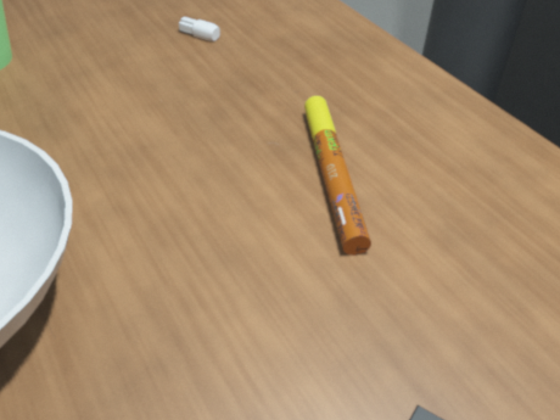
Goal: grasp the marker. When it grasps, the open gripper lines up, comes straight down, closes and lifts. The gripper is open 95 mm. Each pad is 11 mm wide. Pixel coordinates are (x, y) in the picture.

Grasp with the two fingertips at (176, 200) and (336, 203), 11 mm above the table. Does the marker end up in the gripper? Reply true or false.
false
